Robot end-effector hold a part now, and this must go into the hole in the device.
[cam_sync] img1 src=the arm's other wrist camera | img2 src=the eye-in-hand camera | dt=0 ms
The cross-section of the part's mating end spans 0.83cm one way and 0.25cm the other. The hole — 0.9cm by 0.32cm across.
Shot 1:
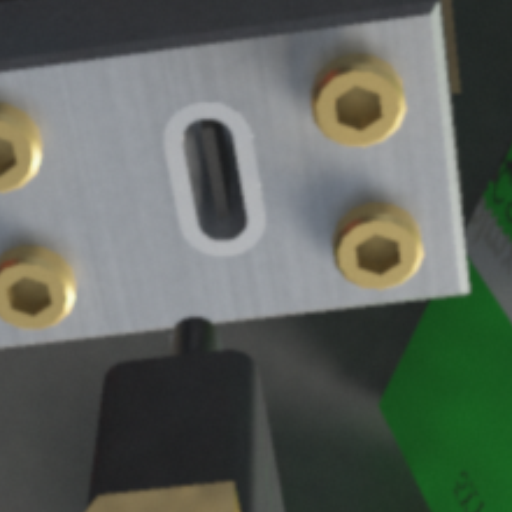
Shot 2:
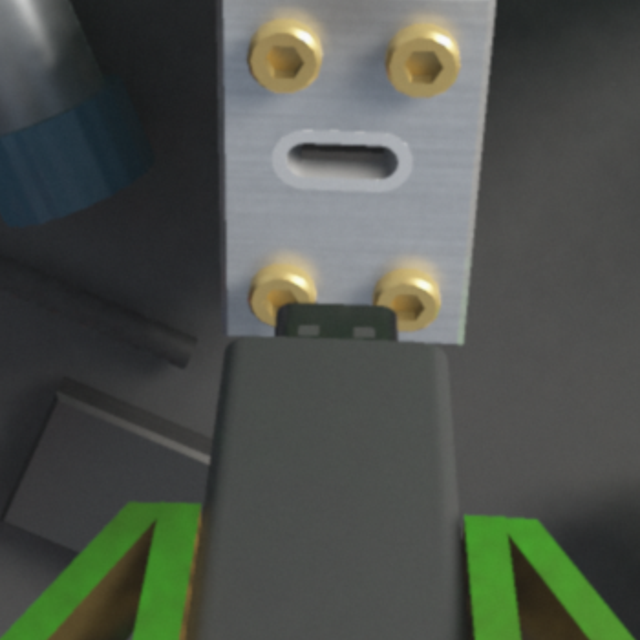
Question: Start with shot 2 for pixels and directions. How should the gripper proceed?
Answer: It's lined up and straight, so push it straight in.
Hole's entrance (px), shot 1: (215, 180)
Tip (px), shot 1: (204, 377)
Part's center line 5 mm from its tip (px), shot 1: (201, 435)
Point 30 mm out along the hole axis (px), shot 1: (199, 489)
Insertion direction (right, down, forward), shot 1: [0.04, -0.53, 0.85]
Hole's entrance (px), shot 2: (342, 161)
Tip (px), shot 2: (336, 316)
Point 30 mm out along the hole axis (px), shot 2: (333, 405)
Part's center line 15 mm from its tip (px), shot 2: (332, 468)
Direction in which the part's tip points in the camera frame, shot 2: [0.03, -0.53, 0.85]
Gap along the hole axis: 21 mm
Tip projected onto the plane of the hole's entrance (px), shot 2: (342, 161)
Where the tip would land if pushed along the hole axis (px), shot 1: (214, 180)
